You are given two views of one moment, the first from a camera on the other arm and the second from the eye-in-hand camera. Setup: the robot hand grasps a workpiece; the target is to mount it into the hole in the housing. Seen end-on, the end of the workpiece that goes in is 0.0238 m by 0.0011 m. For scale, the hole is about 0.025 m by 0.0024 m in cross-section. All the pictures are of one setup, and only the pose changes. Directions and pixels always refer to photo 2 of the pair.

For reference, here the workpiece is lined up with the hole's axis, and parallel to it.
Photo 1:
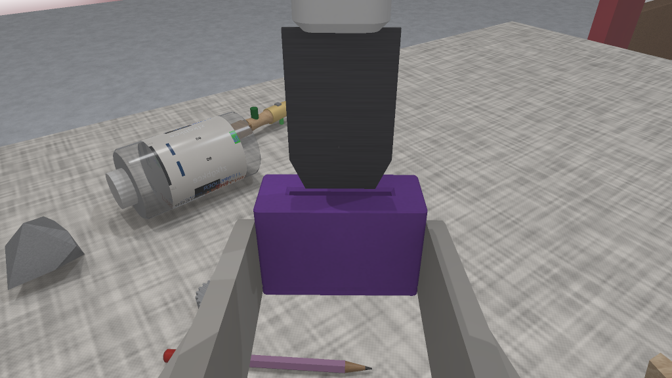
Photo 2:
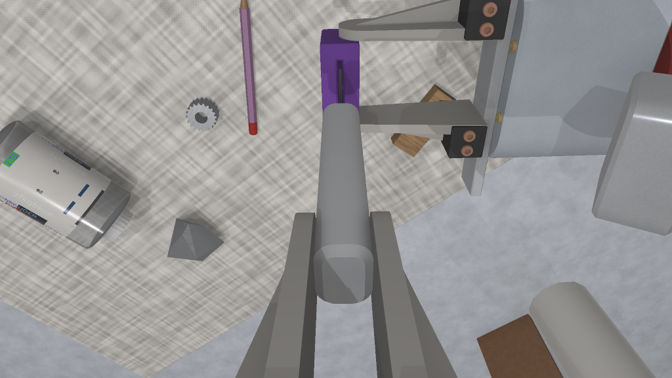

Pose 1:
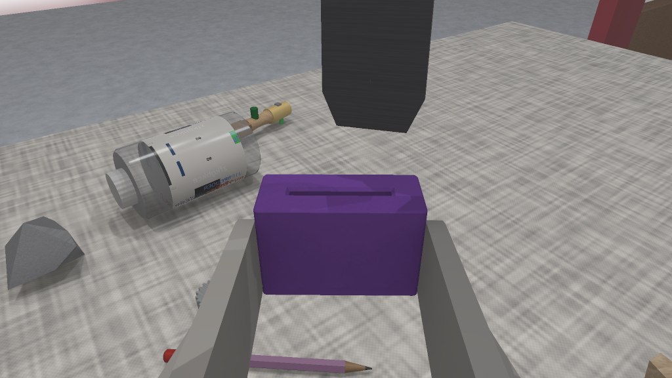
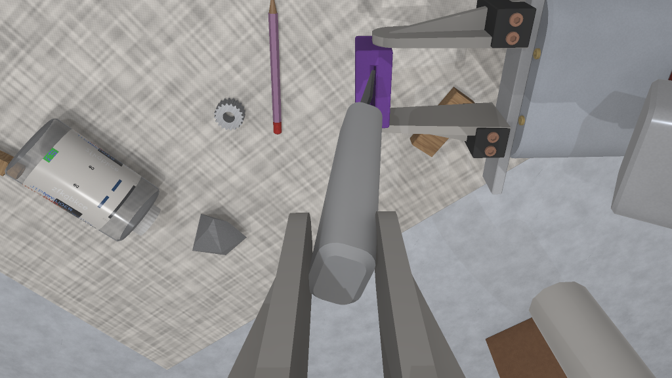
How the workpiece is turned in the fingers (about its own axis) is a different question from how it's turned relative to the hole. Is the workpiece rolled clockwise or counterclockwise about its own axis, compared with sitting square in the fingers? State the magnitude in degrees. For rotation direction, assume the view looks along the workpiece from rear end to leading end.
18.2° clockwise
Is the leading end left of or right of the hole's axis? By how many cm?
0.34 cm left
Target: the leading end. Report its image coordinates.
[365, 88]
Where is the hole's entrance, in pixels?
[373, 91]
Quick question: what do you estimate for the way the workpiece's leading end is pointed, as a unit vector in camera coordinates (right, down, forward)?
[0.11, -0.55, 0.83]
